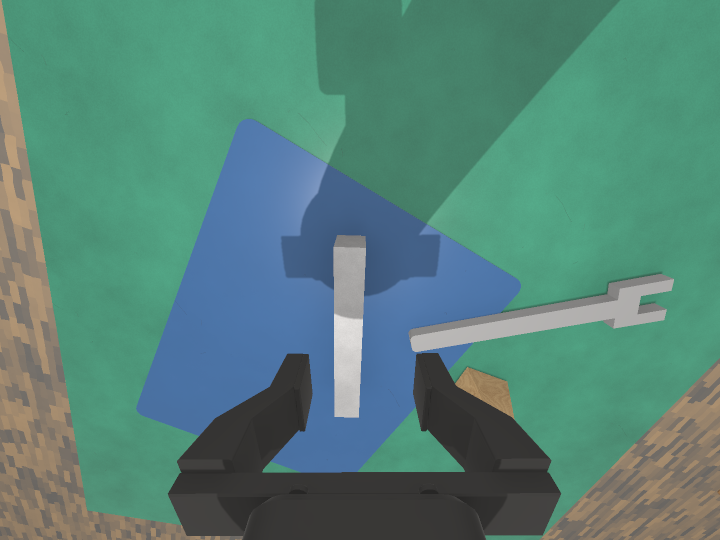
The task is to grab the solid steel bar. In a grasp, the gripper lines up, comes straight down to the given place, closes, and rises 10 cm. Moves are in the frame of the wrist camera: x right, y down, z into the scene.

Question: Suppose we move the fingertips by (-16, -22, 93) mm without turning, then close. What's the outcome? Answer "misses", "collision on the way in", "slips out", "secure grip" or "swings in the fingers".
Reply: secure grip

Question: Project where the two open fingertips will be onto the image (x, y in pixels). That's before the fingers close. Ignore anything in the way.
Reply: (311, 301) and (370, 300)

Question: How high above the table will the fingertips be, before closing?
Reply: 8 mm
